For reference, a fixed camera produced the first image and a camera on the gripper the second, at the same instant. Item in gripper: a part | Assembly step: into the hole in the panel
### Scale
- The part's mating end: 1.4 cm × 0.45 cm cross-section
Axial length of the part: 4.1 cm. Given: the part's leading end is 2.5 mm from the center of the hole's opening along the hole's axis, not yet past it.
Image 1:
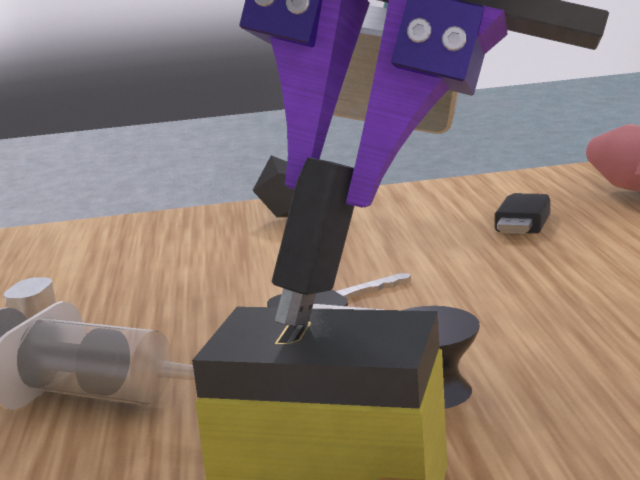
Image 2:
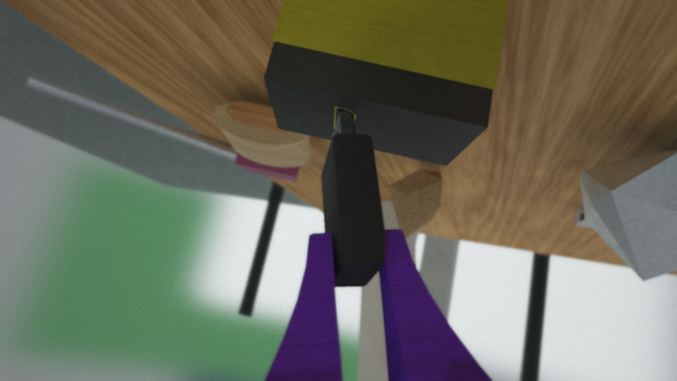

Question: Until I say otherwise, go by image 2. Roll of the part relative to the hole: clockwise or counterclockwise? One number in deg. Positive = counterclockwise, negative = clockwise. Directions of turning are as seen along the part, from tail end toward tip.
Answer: -8
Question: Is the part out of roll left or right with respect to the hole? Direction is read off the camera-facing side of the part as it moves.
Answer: right
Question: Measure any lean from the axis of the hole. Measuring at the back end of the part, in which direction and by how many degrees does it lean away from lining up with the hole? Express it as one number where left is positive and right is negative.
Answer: -15°
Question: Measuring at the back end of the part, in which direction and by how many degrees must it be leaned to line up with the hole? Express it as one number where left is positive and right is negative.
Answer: +15°
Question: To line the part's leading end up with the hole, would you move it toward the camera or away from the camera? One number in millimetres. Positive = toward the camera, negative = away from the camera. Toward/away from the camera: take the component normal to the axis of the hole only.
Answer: 0.0
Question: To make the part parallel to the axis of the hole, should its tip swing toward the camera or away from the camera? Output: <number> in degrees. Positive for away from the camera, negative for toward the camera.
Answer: -18
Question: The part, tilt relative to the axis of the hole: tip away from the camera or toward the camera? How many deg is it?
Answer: away, 18°
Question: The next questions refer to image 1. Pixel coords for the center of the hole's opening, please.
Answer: (294, 331)
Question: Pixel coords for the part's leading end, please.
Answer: (293, 321)
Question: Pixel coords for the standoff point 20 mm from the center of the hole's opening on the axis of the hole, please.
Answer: (287, 256)
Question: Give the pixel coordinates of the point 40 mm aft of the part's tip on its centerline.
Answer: (333, 166)
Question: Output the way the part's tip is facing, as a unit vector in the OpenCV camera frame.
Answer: [-0.25, 0.96, 0.11]
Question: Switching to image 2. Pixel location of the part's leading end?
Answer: (342, 128)
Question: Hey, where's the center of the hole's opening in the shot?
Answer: (344, 120)
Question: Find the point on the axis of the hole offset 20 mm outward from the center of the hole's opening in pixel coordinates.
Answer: (328, 190)
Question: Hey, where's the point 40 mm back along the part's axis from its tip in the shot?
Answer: (356, 272)
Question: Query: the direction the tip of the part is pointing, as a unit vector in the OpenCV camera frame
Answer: [-0.07, -0.87, 0.49]
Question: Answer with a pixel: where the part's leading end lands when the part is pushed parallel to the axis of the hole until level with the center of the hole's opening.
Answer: (344, 120)
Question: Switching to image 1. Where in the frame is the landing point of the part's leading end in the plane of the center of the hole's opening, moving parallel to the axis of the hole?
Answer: (294, 331)
